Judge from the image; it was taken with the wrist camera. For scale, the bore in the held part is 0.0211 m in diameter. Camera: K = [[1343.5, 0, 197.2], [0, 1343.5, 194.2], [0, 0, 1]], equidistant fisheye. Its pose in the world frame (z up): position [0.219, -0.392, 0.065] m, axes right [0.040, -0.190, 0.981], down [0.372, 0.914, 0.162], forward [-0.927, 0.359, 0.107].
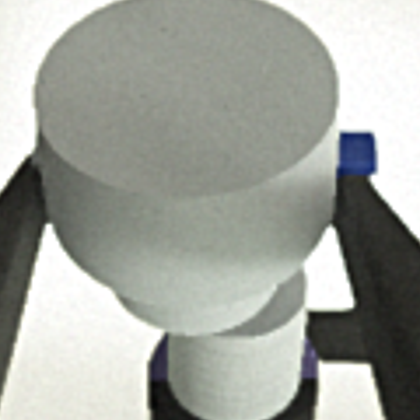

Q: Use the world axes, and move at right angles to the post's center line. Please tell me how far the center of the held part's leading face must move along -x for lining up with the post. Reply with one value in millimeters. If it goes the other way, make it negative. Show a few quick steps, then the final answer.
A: Move right ≈ 6.4 mm, along [0.06, -0.17, 0.98]
Move to the far side ≈ 0.6 mm, along [-0.90, -0.43, -0.02]
x: 6.4 × 0.06 + 0.6 × -0.9 = -0.2 mm
=> 0.2
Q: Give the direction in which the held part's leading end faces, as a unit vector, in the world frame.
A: [-0.43, 0.88, 0.21]
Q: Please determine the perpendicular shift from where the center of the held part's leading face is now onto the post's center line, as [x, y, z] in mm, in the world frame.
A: [-0.2, -1.4, 6.3]
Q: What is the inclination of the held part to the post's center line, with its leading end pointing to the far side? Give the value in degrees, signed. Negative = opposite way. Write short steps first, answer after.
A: If it were straight, the held part would be seen about 40° from end-on
It's seen about 39° from end-on
Its tail end leans 40 - 39 = 1° to the near side, so its leading end points to the far side
=> 1
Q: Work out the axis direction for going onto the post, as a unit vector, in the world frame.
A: [-0.42, 0.89, 0.18]
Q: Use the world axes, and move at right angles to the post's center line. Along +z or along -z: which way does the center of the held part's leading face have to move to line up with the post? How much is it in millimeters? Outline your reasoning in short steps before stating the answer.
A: Move right ≈ 6.4 mm, along [0.06, -0.17, 0.98]
Move to the far side ≈ 0.6 mm, along [-0.90, -0.43, -0.02]
z: 6.4 × 0.98 + 0.6 × -0.02 = 6.3 mm
=> +z, 6.3 mm
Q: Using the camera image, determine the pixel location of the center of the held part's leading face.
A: (192,266)
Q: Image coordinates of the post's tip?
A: (237,281)
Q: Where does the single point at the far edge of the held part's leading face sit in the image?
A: (195,201)
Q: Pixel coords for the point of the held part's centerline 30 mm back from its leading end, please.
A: (187,113)
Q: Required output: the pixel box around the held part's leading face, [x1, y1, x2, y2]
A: [106, 201, 280, 336]
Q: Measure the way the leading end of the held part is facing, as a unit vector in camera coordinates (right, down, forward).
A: [0.02, 0.67, 0.74]
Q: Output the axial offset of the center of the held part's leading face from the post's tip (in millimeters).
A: 3.9 mm
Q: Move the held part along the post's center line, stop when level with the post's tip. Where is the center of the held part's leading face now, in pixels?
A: (192,283)
